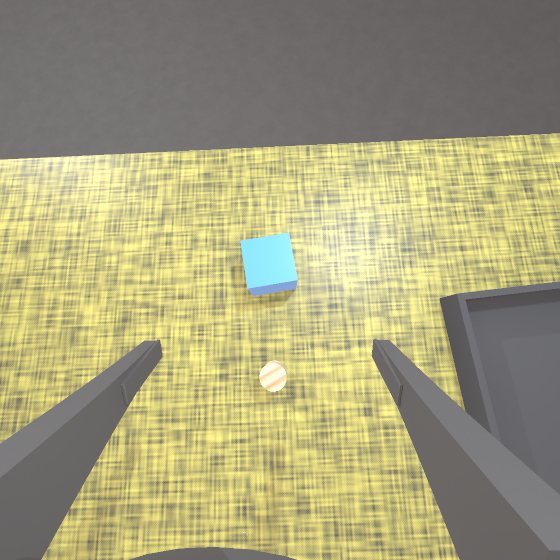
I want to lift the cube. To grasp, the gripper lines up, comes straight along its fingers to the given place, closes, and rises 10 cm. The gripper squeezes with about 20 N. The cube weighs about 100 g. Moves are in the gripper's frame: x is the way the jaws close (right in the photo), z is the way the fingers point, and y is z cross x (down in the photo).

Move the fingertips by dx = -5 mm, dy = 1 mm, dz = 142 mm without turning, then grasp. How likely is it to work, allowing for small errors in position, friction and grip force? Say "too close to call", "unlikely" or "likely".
too close to call

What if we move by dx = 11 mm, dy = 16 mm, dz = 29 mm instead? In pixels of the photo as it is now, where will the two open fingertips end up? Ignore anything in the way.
[204, 344] and [375, 344]

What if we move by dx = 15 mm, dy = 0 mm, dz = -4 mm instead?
[190, 352] and [407, 352]
